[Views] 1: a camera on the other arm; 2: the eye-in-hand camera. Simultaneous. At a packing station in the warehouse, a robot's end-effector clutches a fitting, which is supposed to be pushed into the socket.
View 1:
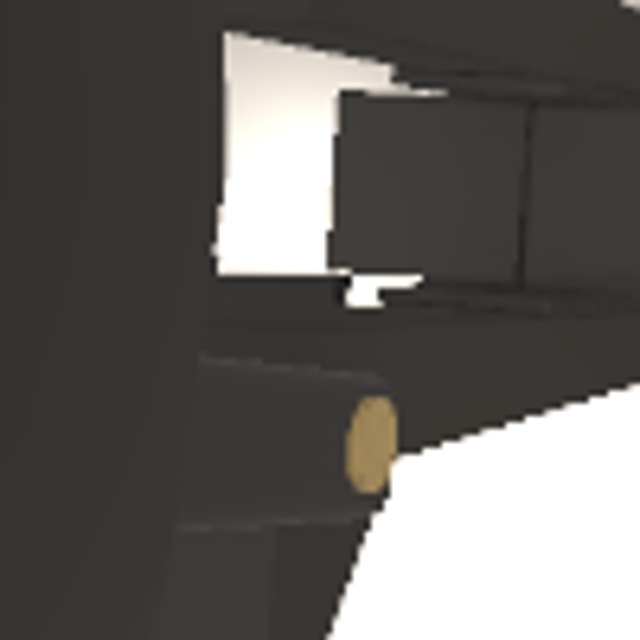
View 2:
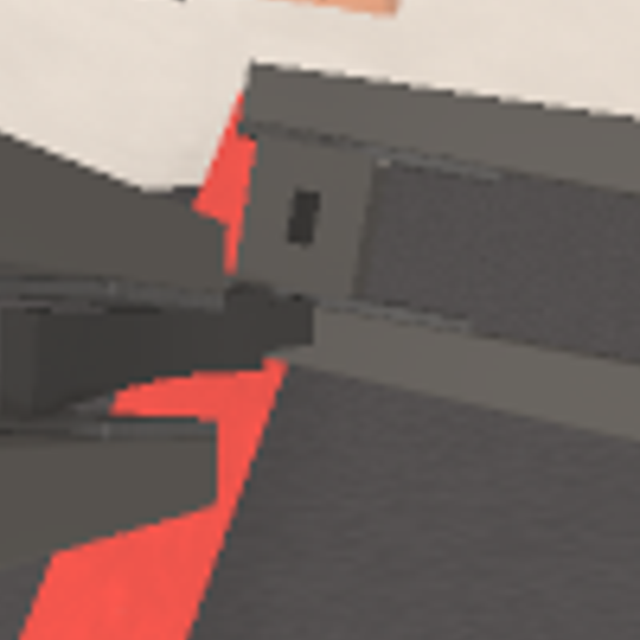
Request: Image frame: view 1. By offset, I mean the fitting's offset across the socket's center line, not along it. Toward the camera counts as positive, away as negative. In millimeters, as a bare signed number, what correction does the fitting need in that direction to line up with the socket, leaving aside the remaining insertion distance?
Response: -1.4
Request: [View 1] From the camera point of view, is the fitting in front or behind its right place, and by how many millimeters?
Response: In front, 1.4 mm
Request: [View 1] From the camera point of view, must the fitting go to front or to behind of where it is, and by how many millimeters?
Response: To behind, 1.4 mm
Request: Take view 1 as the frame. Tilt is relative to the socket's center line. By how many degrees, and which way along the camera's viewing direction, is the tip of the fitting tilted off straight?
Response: 12° toward the camera
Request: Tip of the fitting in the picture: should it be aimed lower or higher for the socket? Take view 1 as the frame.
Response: lower
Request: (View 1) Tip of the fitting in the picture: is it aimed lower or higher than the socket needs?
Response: higher
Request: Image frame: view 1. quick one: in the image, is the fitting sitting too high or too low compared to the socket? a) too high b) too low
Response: b
